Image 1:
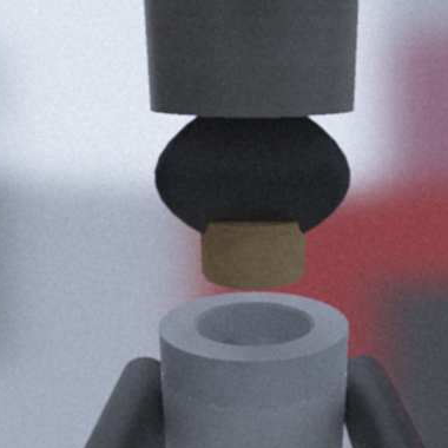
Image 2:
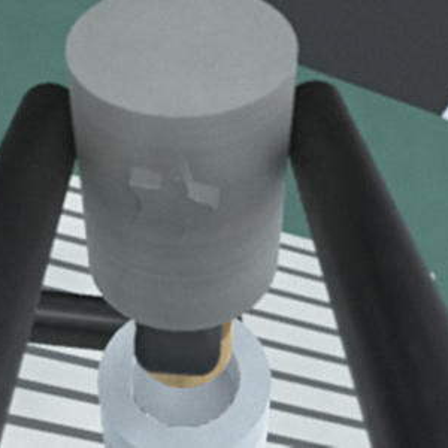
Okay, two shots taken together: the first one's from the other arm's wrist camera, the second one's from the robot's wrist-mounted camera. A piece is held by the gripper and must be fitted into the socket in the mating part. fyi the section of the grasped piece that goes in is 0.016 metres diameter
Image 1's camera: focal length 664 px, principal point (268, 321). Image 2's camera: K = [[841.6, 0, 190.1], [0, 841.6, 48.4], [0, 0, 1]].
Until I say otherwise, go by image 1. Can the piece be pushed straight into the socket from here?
Yes. It's lined up and straight, so guide it straight in.
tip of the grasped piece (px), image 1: (253, 273)
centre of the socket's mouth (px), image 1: (253, 322)
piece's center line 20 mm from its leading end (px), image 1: (252, 140)
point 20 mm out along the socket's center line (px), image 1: (252, 196)
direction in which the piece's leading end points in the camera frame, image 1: [0.00, 0.93, 0.36]
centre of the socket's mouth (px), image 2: (184, 375)
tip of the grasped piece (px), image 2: (184, 347)
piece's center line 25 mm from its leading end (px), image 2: (183, 246)
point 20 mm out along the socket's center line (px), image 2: (183, 301)
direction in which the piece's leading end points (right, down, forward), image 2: [0.00, 0.81, 0.58]
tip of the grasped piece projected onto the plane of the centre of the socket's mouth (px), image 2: (184, 375)
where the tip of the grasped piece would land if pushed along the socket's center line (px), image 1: (253, 322)
